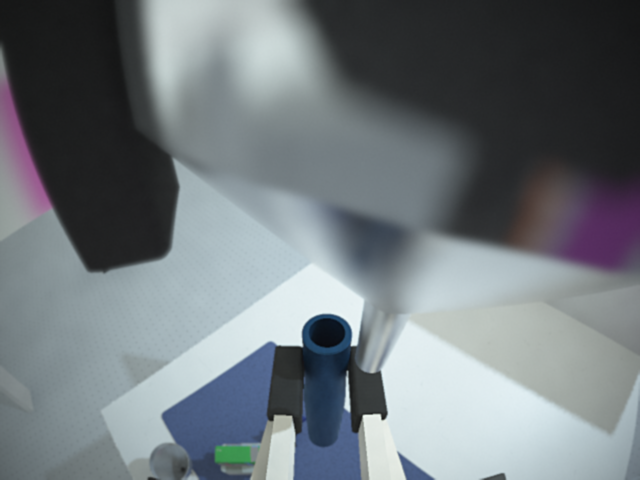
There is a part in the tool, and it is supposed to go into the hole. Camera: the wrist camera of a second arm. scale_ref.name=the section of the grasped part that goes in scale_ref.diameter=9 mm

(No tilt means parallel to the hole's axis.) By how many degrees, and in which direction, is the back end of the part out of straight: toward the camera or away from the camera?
2°, toward the camera
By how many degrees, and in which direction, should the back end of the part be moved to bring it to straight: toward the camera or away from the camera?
2°, away from the camera
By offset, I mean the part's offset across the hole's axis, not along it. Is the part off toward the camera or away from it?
toward
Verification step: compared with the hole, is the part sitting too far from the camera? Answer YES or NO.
NO
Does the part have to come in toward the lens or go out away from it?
out
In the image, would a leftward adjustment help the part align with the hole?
Yes
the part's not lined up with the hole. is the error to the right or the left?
to the right
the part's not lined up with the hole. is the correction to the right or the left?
to the left
